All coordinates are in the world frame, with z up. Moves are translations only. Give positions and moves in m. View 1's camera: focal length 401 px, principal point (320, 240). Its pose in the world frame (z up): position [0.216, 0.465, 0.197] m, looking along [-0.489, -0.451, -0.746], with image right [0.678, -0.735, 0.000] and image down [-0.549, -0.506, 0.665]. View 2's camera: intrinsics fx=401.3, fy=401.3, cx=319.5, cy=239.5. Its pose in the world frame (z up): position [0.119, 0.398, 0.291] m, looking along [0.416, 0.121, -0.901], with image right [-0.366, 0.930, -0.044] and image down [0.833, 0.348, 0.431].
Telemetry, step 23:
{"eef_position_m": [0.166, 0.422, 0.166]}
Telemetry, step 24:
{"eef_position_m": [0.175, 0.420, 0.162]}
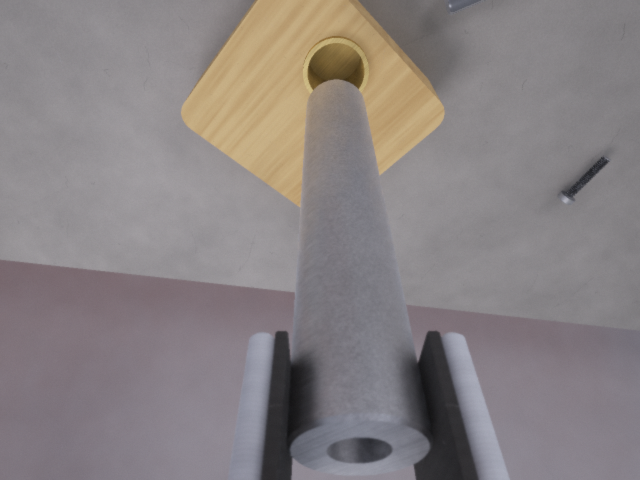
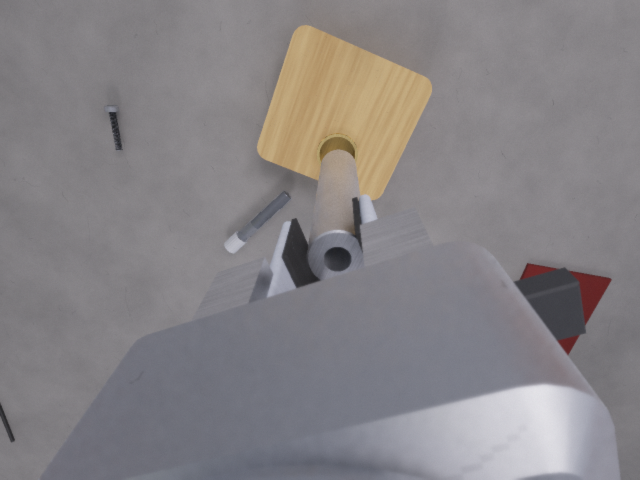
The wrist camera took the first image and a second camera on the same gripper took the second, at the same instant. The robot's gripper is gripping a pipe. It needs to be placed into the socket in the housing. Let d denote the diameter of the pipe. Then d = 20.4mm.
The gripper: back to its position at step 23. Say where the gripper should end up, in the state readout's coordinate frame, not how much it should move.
[0.166, 0.422, 0.166]
